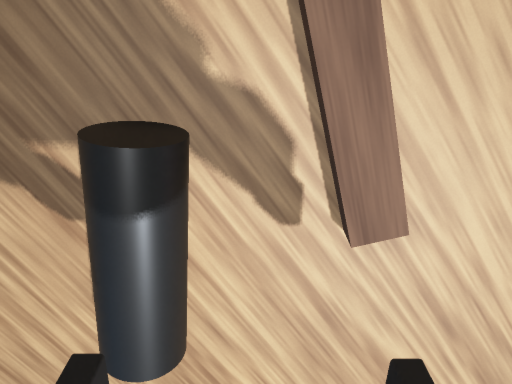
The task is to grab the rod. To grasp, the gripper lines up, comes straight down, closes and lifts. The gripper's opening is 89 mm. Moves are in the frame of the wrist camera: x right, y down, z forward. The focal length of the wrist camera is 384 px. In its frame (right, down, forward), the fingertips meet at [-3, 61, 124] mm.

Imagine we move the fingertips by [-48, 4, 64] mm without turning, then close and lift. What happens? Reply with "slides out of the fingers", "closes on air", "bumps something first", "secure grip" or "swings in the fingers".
secure grip

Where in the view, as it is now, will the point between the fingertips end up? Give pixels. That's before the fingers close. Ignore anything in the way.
[152, 323]
